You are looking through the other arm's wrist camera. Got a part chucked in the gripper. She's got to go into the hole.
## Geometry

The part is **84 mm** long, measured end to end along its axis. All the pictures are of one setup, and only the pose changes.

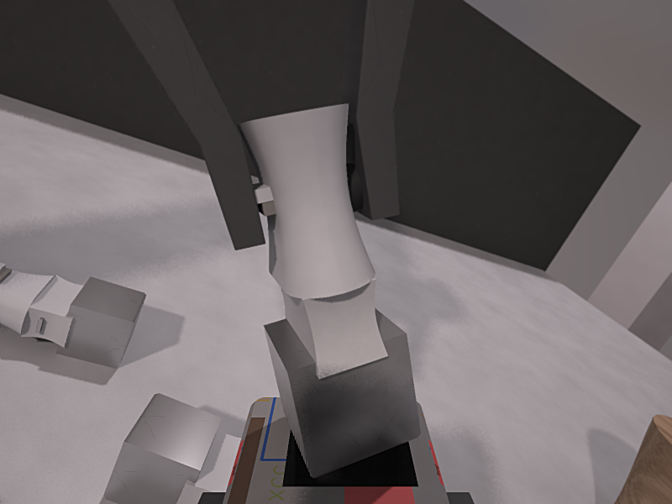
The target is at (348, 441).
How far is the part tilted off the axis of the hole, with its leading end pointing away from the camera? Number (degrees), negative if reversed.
0

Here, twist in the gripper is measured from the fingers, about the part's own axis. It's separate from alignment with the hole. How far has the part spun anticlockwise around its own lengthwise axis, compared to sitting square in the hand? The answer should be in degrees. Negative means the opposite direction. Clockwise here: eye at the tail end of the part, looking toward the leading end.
6

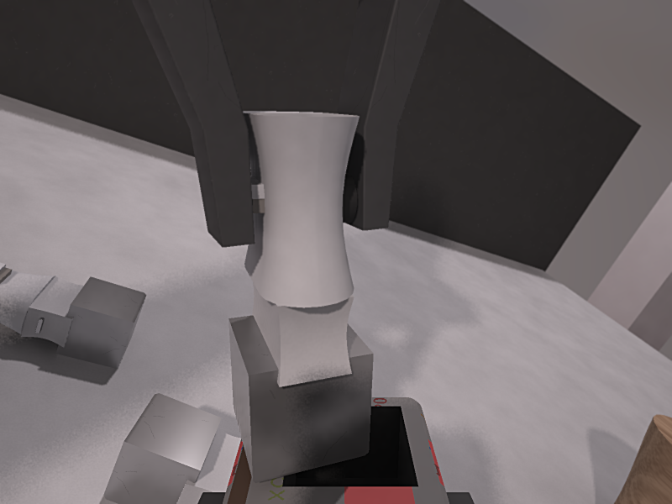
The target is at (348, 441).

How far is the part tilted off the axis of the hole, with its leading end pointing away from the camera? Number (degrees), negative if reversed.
1

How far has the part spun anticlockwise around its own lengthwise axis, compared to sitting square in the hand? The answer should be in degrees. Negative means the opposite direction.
-5

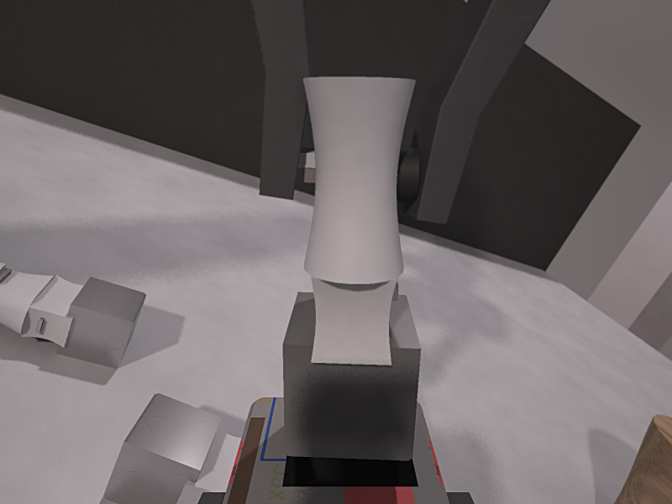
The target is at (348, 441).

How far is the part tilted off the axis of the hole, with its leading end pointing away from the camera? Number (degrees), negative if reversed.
1

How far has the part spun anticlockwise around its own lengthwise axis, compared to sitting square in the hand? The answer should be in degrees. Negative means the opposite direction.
-8

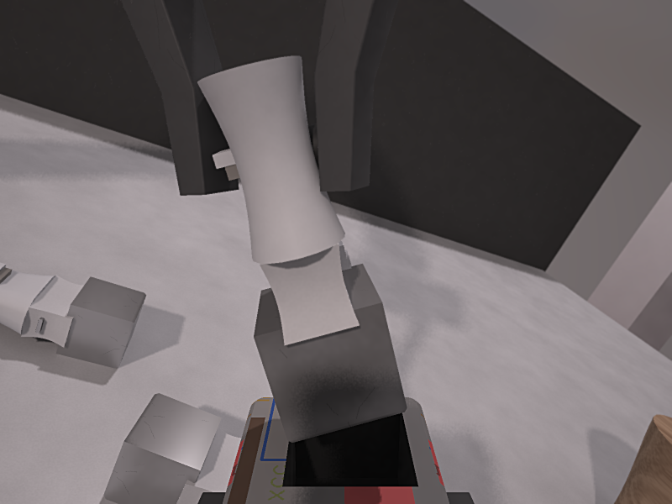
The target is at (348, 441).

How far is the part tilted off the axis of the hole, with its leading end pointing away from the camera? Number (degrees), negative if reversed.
1

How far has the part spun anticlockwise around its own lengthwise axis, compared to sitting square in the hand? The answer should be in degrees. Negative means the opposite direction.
23

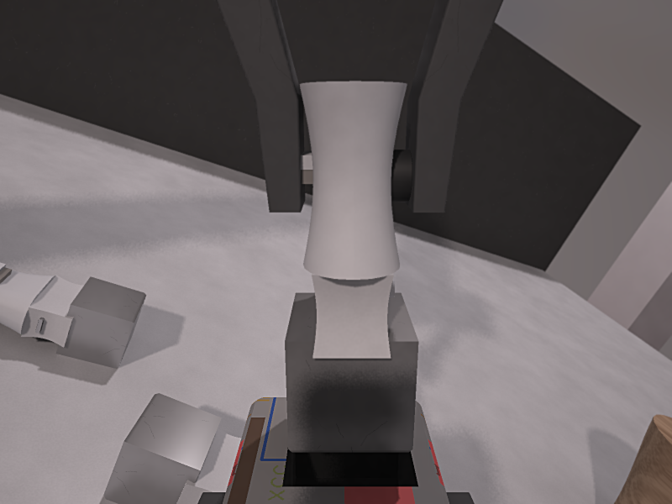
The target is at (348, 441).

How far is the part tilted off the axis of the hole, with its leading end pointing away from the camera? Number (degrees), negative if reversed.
0

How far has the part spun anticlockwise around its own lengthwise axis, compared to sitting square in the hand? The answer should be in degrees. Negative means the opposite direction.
0

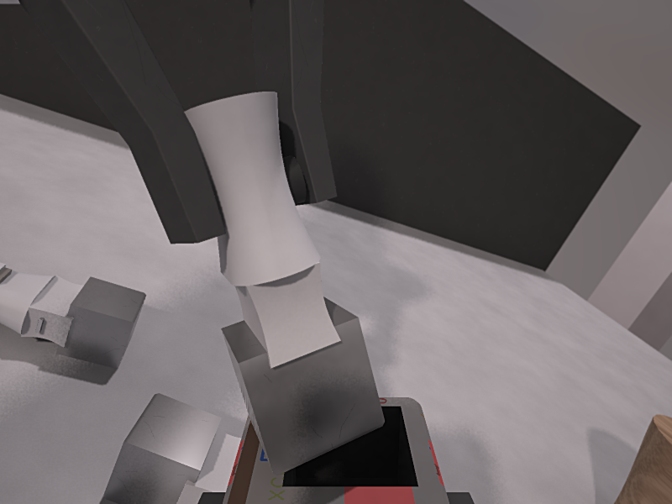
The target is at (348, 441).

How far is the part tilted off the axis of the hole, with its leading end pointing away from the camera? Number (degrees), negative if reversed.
-4

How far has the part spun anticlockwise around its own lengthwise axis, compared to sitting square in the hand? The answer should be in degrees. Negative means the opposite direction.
-19

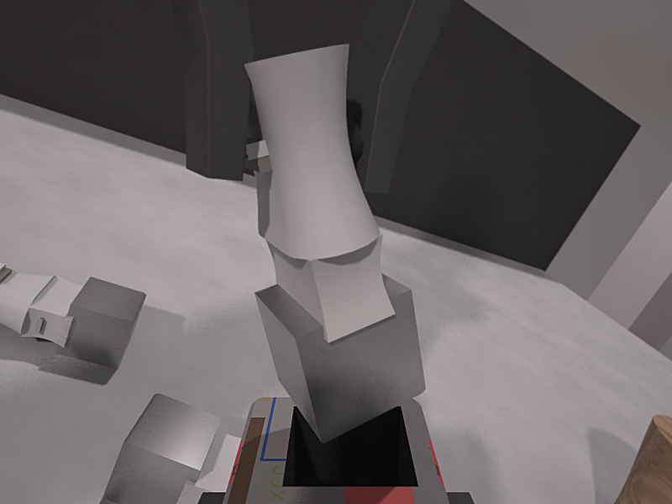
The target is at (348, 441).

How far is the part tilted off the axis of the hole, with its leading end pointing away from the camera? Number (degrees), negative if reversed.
5

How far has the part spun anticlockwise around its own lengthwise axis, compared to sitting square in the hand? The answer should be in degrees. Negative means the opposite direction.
-5

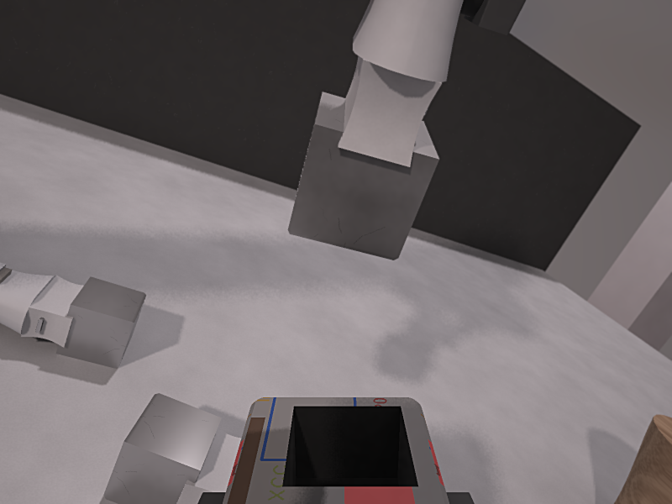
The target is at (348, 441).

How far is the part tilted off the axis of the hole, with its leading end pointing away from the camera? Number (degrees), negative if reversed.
16
